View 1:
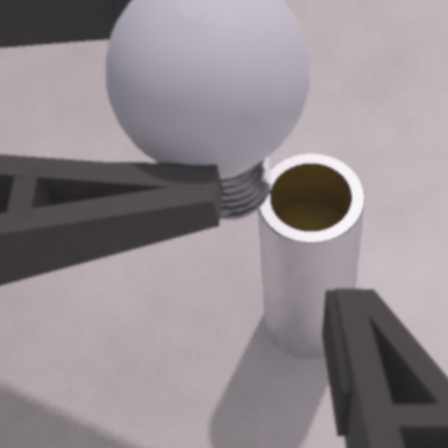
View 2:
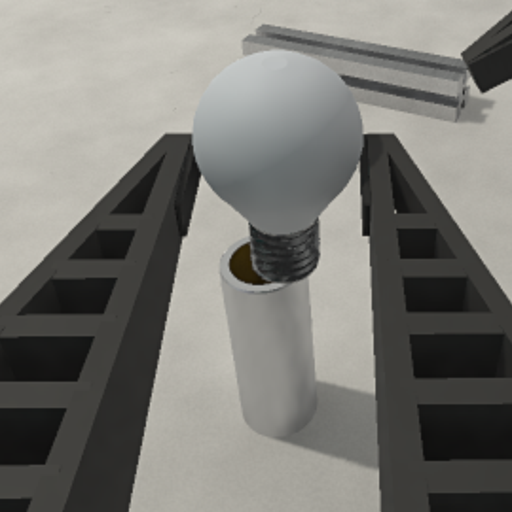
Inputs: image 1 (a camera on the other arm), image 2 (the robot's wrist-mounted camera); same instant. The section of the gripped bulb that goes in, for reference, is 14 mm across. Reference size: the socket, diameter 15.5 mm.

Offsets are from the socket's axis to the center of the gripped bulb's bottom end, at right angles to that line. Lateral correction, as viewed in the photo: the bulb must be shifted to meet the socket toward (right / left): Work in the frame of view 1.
Right
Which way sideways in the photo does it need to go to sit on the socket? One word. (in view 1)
right
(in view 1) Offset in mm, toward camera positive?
5 mm
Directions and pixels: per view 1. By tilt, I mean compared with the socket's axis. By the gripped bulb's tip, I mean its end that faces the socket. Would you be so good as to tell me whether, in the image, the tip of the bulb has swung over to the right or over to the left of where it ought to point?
It has swung 3° over to the right.
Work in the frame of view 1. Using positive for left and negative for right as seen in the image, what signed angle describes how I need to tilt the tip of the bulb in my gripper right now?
3°
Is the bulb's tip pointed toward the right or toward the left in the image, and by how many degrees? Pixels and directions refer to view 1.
Toward the right, 3°
